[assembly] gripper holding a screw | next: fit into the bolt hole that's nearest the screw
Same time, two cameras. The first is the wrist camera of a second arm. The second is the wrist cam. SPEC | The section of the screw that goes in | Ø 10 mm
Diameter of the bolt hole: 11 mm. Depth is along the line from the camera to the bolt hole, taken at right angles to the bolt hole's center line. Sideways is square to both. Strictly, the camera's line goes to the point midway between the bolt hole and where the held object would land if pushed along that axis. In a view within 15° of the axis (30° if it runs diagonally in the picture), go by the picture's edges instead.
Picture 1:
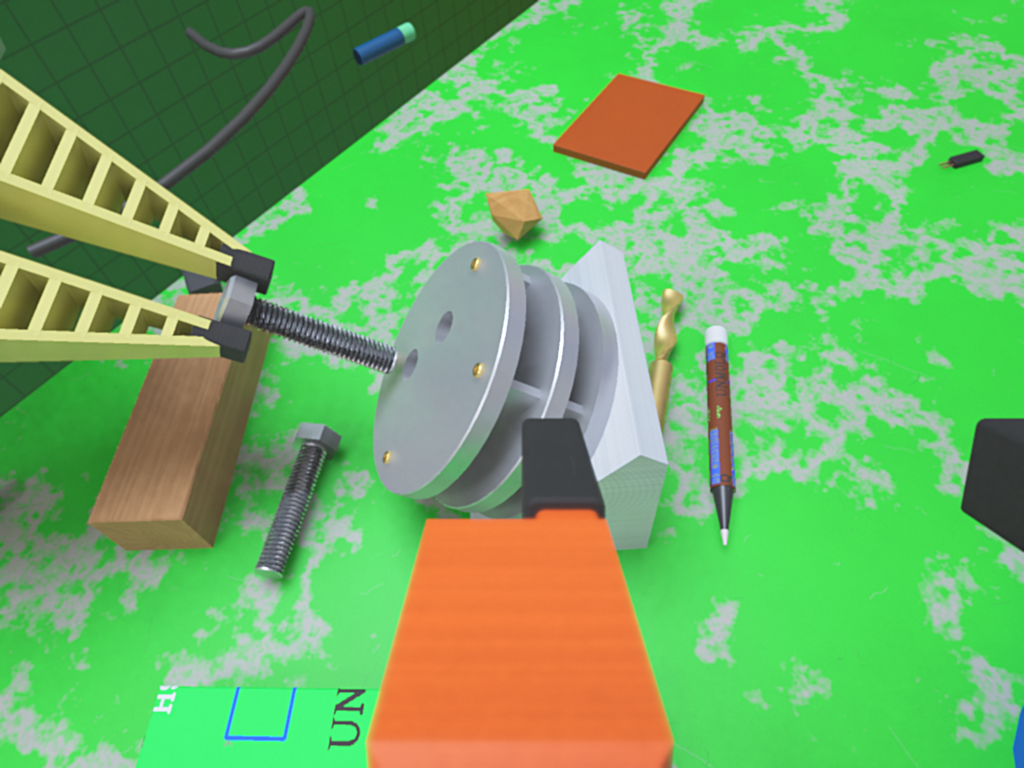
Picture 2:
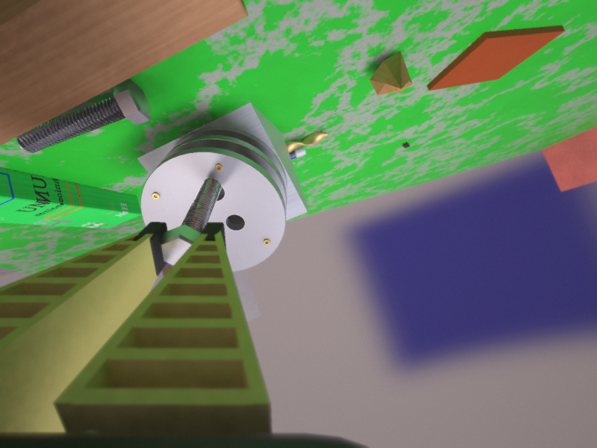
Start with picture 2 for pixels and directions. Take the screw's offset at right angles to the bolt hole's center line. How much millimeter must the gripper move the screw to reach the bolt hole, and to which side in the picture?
2.5 mm to the right

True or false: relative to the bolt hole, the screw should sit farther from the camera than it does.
True

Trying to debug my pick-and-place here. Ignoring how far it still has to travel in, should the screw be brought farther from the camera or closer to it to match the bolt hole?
Farther
